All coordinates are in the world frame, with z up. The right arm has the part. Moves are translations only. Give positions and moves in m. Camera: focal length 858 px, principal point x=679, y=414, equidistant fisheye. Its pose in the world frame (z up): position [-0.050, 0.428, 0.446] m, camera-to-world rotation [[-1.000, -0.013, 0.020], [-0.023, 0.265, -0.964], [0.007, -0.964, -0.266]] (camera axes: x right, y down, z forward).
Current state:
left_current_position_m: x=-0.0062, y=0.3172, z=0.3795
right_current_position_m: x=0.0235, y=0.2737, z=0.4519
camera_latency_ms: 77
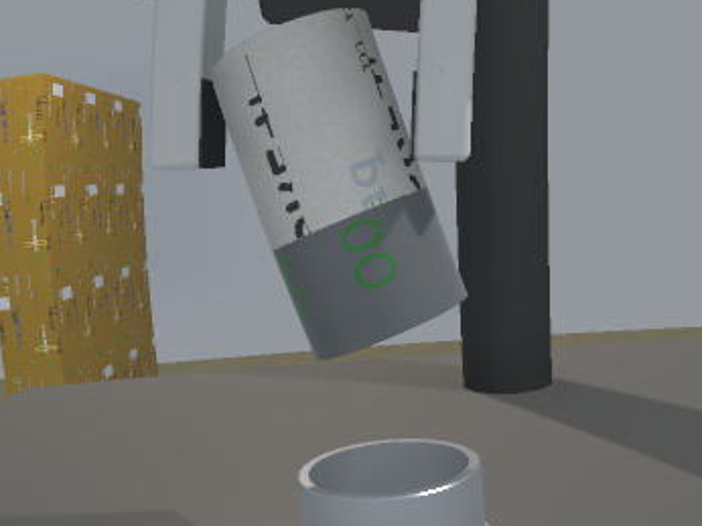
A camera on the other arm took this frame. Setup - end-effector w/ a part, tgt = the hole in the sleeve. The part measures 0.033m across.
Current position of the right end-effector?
x=0.0235, y=0.2737, z=0.4519
